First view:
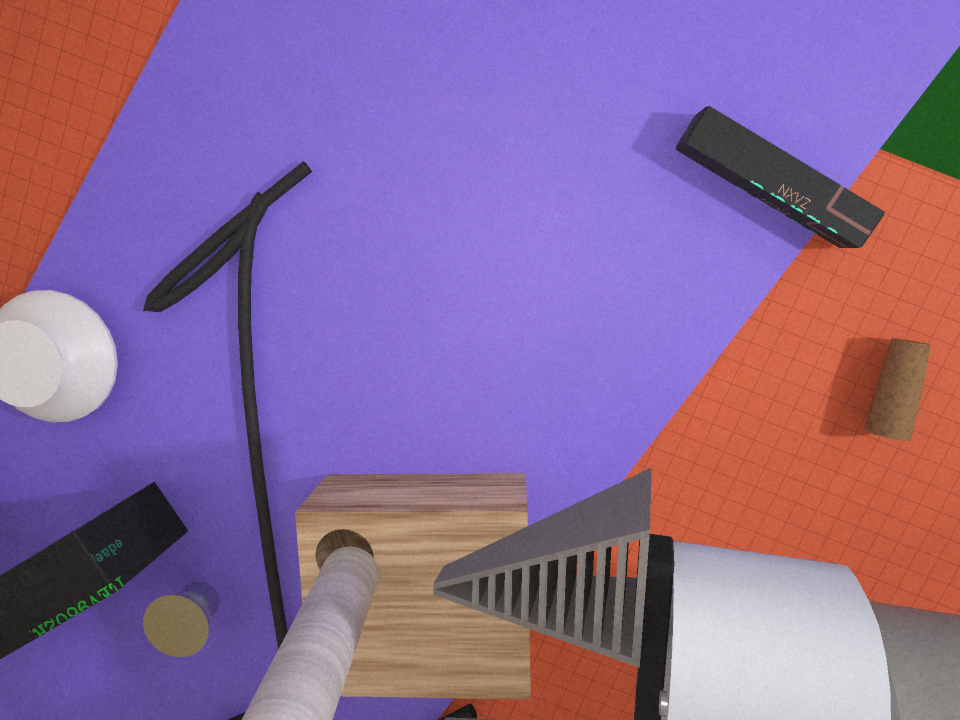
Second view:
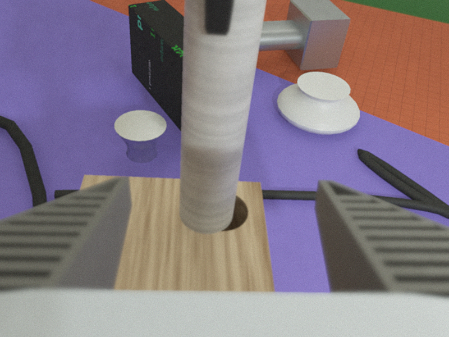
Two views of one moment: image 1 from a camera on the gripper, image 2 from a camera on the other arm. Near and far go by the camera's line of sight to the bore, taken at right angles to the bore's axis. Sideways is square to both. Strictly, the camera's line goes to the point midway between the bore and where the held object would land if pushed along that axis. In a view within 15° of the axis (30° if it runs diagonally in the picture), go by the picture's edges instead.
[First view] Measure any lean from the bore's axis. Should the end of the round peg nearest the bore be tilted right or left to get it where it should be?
right
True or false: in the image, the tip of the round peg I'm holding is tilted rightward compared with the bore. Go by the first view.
False
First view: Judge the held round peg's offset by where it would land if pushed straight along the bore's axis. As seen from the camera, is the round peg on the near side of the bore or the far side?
far
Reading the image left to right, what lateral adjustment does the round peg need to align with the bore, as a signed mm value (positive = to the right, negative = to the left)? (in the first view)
-5 mm
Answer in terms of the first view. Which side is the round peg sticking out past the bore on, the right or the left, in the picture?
right
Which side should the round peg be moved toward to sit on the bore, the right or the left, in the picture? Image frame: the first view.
left
